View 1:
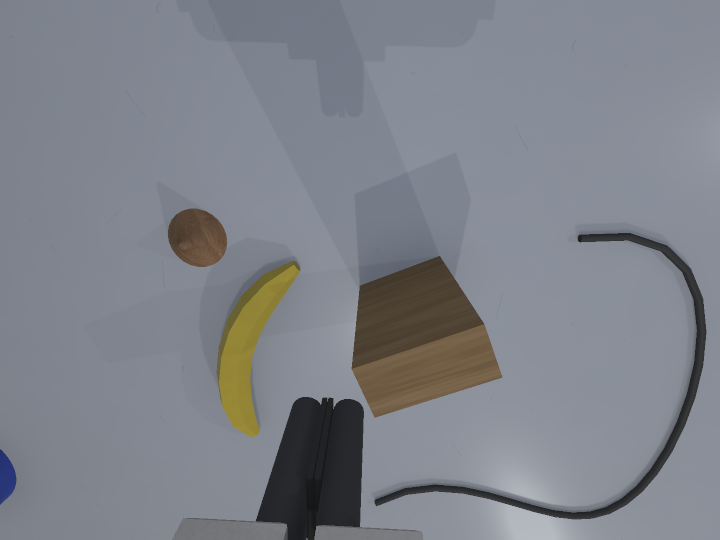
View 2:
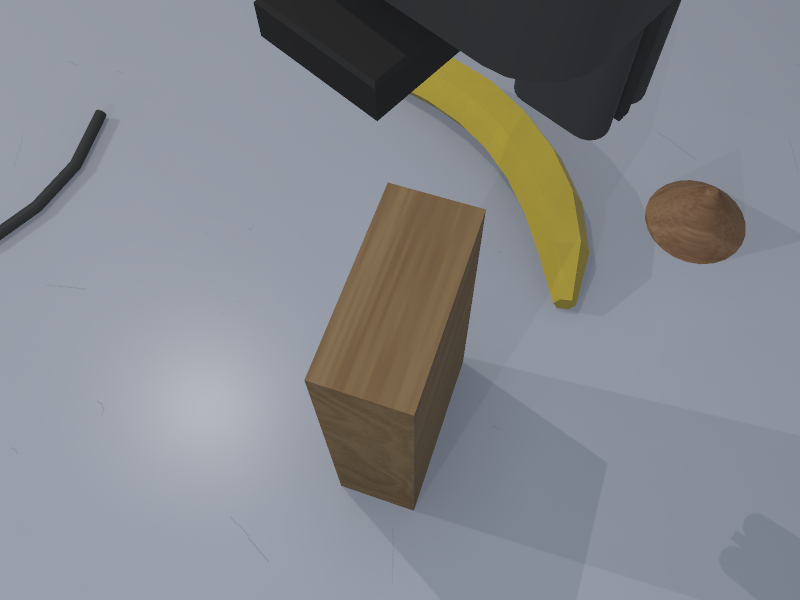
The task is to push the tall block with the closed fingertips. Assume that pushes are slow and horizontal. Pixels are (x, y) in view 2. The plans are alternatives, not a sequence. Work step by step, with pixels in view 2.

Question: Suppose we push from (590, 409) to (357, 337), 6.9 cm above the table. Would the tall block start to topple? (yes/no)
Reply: Center of mass: (402, 368)
The push is 6.9 cm up, and the edge of the base is 1.4 cm past the center of mass.
Tipping takes table friction over about 0.2, and most tables have more.
Answer: yes

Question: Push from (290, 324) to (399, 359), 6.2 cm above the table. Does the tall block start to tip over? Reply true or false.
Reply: Center of mass: (402, 368)
The push is 6.2 cm up, and the edge of the base is 1.4 cm past the center of mass.
Tipping takes table friction over about 0.2, and most tables have more.
Answer: true
